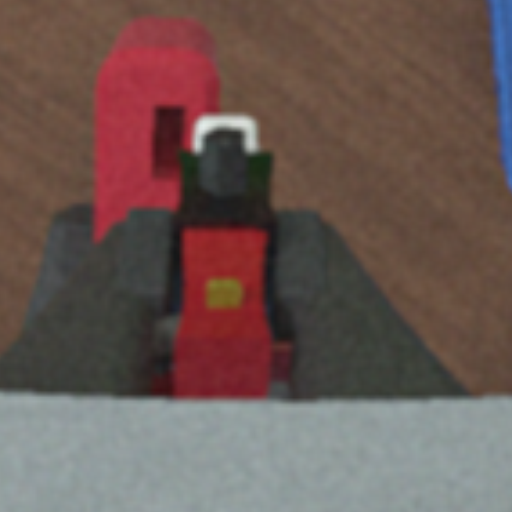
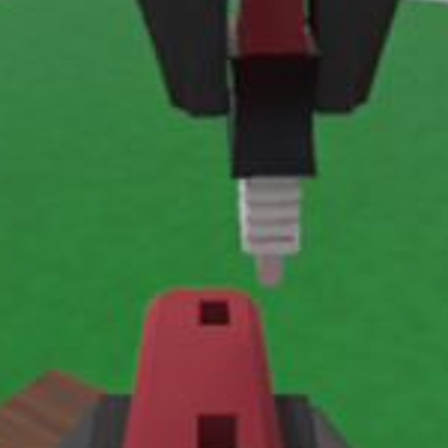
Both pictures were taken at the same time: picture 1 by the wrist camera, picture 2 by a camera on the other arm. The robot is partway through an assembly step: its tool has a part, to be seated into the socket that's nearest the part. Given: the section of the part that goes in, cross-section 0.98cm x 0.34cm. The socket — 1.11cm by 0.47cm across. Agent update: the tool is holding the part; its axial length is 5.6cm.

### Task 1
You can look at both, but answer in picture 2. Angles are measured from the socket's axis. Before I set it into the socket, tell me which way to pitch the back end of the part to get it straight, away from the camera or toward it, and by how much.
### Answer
Away from the camera by 13°
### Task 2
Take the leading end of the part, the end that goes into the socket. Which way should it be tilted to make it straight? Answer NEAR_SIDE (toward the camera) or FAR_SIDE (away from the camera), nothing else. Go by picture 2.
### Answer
NEAR_SIDE
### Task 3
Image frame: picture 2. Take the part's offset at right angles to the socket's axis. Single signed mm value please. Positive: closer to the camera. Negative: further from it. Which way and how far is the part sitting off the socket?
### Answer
-0.9
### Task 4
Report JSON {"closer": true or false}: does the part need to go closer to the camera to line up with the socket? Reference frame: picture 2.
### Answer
{"closer": true}
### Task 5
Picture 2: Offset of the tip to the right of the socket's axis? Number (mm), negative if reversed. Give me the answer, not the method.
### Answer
8.1
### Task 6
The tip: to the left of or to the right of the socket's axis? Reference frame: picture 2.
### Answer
Right
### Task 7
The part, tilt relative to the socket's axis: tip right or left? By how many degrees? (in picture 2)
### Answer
1° right
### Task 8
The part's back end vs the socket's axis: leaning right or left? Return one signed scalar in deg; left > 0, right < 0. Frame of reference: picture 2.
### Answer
1
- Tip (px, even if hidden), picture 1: x=225, y=150
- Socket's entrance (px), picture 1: x=168, y=143
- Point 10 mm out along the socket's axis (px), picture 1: x=166, y=159
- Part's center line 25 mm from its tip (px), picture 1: x=223, y=243
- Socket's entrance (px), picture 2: x=213, y=312
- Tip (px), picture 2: x=267, y=271
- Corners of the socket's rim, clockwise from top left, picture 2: x=198, y=300, x=228, y=300, x=230, y=325, x=198, y=325
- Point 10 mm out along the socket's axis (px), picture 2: x=214, y=249
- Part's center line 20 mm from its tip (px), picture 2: x=268, y=149
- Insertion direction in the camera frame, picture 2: [0.00, 0.97, 0.25]
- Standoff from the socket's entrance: 6.4 mm
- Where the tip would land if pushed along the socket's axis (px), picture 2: x=266, y=310
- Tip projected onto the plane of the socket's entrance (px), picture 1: x=224, y=140
